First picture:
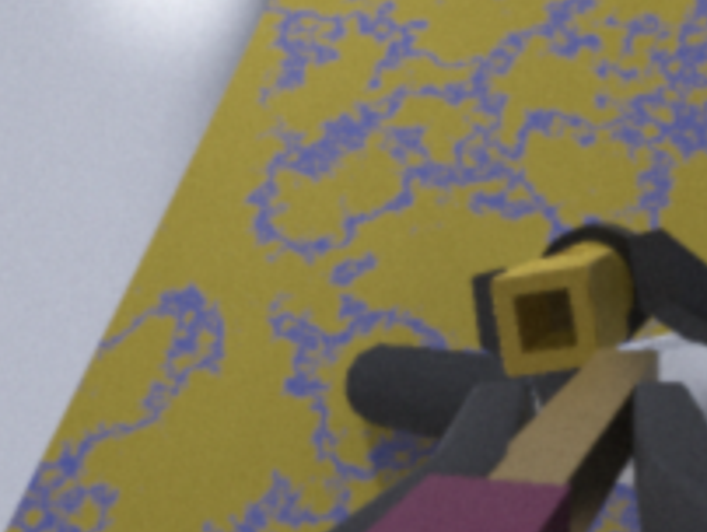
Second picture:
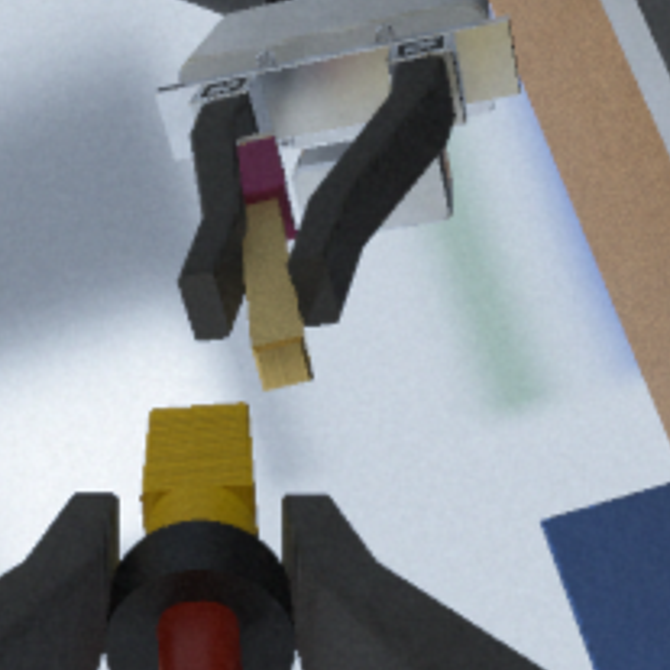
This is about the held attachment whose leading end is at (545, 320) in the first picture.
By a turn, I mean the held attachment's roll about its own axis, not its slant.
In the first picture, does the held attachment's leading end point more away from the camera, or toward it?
Toward
